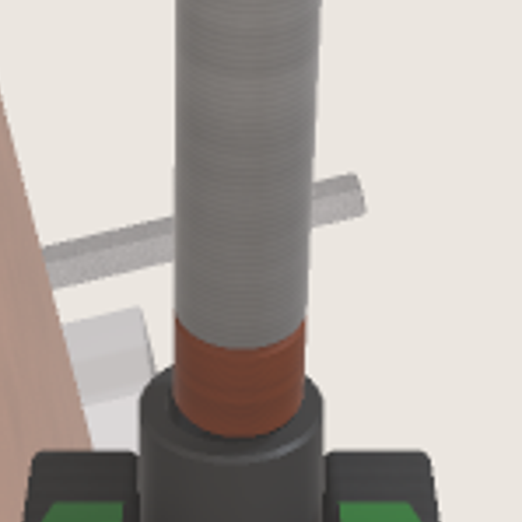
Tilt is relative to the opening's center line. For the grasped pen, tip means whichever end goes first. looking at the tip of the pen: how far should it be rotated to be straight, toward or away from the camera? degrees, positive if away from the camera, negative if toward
-10°
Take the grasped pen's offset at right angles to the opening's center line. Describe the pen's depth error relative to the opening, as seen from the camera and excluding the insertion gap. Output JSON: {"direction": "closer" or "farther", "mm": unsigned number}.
{"direction": "closer", "mm": 1.7}
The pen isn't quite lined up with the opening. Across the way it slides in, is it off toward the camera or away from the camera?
toward
